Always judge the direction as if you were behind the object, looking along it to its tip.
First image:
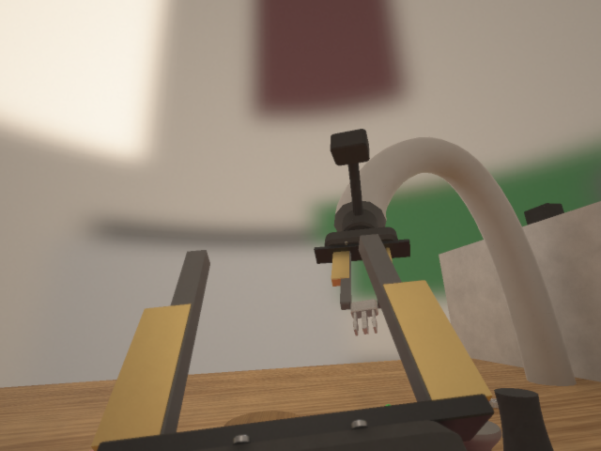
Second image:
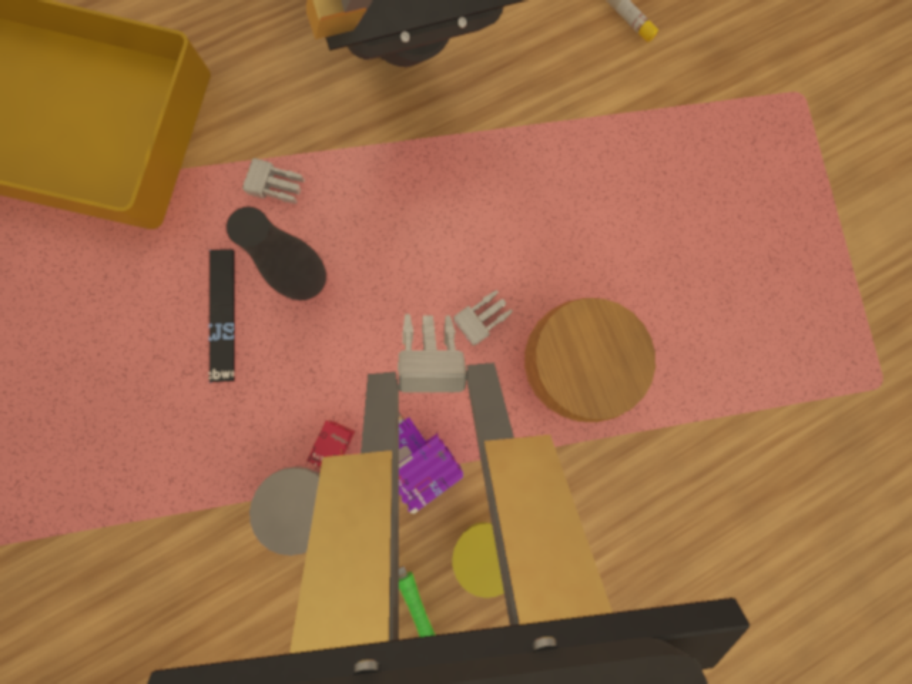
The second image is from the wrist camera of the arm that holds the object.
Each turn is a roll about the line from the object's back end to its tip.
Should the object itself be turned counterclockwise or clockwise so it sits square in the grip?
counterclockwise

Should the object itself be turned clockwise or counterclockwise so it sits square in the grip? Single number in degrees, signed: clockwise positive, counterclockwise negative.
-8

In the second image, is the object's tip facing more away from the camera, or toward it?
away
